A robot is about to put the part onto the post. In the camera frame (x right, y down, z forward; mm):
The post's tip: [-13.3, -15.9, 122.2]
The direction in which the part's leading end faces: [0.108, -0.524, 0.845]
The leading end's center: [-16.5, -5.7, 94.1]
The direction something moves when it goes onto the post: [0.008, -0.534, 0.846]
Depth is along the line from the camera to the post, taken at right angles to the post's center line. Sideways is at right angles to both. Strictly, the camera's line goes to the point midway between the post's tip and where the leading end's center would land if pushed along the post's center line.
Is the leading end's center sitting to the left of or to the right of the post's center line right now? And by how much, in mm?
left, 5 mm
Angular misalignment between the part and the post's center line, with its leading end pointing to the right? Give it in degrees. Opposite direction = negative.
6
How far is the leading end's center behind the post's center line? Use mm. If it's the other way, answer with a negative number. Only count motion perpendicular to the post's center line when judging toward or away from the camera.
-5
